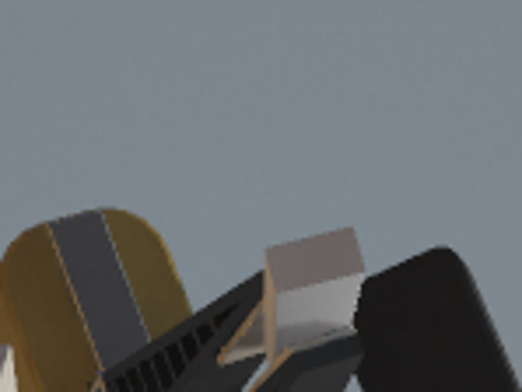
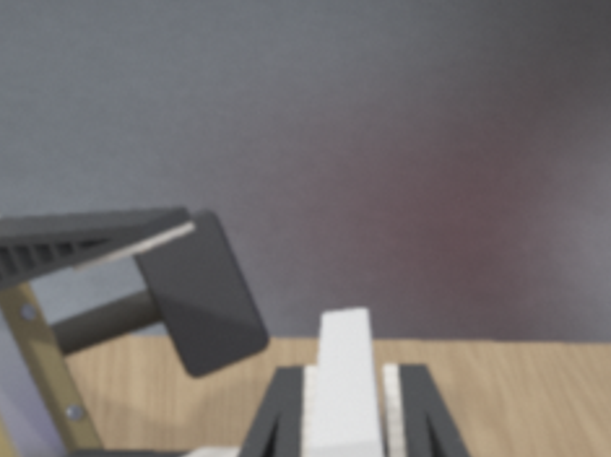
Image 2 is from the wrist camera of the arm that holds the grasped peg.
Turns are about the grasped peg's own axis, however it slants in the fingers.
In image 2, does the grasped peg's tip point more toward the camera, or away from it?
Away
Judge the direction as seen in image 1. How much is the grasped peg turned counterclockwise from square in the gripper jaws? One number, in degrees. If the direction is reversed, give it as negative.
-6
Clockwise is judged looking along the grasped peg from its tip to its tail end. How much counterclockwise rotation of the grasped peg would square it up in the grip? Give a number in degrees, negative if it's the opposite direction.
6
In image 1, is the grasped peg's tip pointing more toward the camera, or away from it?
Toward
